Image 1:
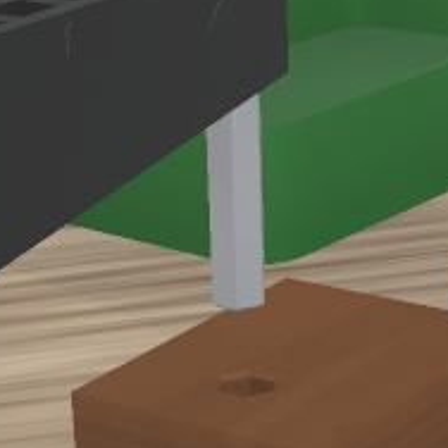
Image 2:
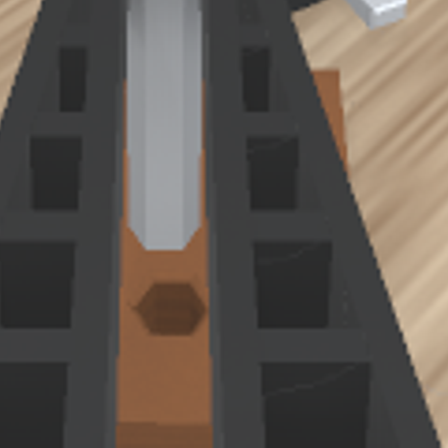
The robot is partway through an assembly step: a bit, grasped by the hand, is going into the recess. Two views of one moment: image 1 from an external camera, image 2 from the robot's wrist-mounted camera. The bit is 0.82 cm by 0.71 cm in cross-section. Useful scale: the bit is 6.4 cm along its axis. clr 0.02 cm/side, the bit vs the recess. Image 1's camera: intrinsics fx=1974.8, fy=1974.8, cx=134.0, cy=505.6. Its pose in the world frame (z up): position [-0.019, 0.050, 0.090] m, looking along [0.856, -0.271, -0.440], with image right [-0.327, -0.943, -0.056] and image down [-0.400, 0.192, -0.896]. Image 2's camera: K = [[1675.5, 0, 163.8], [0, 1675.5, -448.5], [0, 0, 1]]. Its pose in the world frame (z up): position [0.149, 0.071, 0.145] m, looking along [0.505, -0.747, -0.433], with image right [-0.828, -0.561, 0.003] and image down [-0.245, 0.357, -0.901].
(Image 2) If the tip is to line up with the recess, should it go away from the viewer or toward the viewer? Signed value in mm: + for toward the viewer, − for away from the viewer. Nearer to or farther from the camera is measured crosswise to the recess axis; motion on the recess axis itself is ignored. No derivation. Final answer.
0.0

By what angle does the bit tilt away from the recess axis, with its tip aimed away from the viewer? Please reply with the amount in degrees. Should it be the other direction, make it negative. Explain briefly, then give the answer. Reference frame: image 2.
Tip at [164, 228]
30 mm back along its center line: [164, 23]
If it were straight, that would be at [165, 25]
The difference has a component of 1.5 px away from the viewer
At about 6.41 px/mm, that's 1.5 / 6.41 = 0.2 mm
Its upper end leans asin(0.2 / 30) = 0° that way
So: 0

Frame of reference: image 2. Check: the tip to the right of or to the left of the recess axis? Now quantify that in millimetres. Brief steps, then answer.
Tip at [164, 228], recess at [171, 303]
Gap along the axis ≈ 12.0 mm
Pushed straight in, it lands at [163, 302]
Its miss has a component of 7.6 px to the left
Scale that way ≈ 8.47 px/mm
Offset = 7.6 / 8.47 = 0.9 mm
So: 0.9 mm left

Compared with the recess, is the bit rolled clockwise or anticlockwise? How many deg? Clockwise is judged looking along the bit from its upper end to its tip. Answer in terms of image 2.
1° anticlockwise

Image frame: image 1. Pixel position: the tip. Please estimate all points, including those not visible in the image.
[239, 302]

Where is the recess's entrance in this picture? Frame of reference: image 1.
[247, 382]

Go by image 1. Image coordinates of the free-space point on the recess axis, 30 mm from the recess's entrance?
[240, 180]

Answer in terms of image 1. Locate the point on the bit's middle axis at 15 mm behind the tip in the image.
[236, 199]

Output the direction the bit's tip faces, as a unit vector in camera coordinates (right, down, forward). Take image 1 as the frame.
[0.05, 0.90, 0.43]

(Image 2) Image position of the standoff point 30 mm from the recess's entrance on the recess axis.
[172, 110]

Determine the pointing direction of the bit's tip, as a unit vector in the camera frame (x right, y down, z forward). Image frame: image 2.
[0.00, 0.90, 0.43]

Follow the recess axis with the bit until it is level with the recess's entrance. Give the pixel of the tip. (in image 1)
[242, 381]
